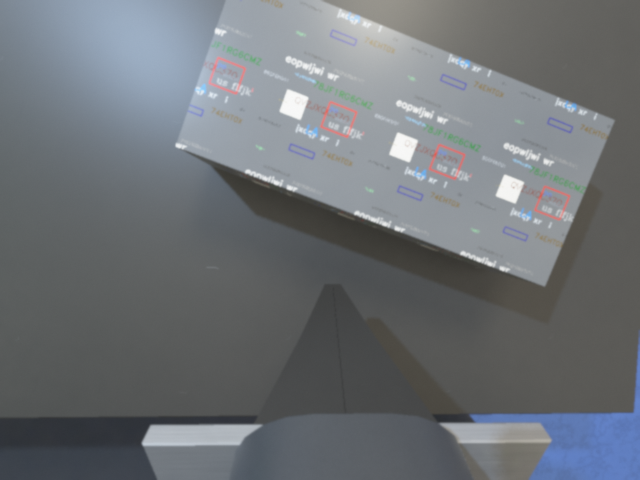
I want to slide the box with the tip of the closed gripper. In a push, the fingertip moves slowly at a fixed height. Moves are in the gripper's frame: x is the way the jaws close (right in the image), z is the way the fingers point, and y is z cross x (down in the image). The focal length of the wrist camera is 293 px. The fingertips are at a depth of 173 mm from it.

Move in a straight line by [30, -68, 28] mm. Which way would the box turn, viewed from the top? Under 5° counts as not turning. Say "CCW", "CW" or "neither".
neither

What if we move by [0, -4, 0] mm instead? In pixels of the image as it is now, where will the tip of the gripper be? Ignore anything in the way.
[332, 285]

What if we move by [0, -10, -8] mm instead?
[333, 285]
